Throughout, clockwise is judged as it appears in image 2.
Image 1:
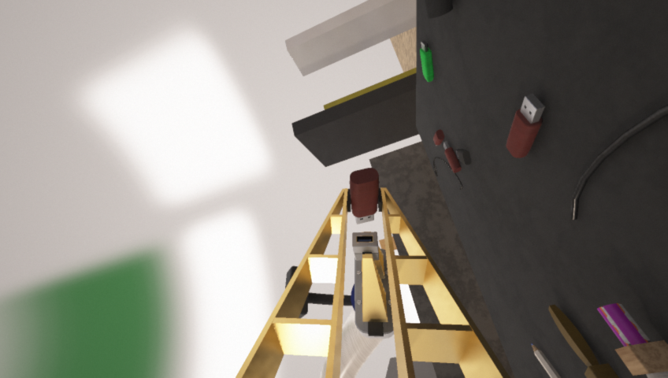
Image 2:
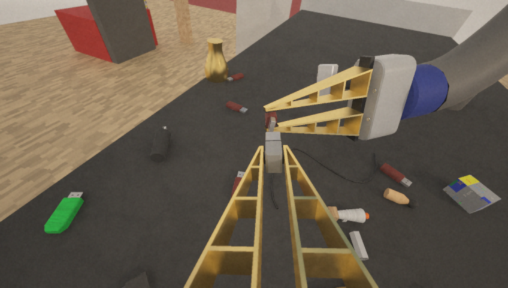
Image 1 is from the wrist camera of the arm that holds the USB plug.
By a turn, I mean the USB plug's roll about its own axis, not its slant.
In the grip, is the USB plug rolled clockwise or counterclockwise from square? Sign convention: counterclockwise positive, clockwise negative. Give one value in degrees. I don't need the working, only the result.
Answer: -15
